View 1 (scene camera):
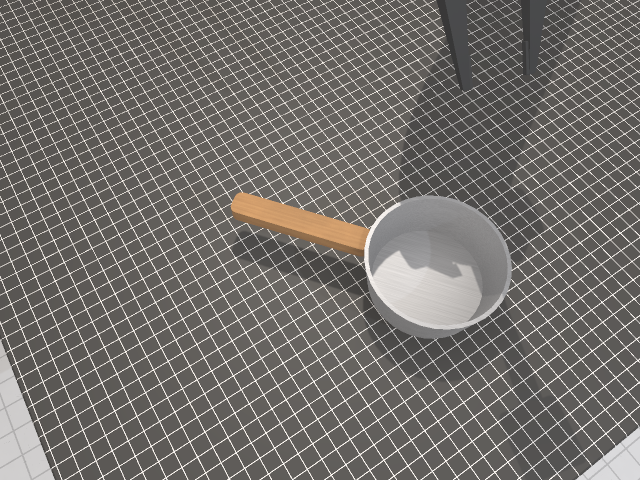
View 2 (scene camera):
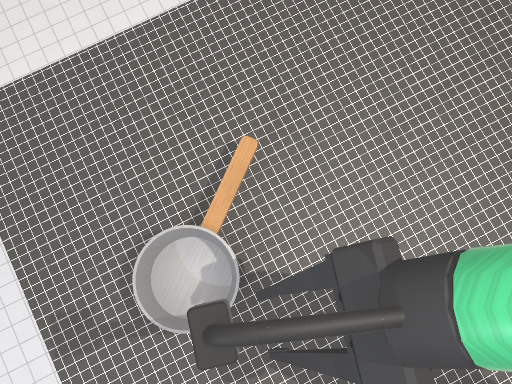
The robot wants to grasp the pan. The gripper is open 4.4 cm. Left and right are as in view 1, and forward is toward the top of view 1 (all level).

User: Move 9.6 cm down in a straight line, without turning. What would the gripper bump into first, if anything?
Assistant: Nothing
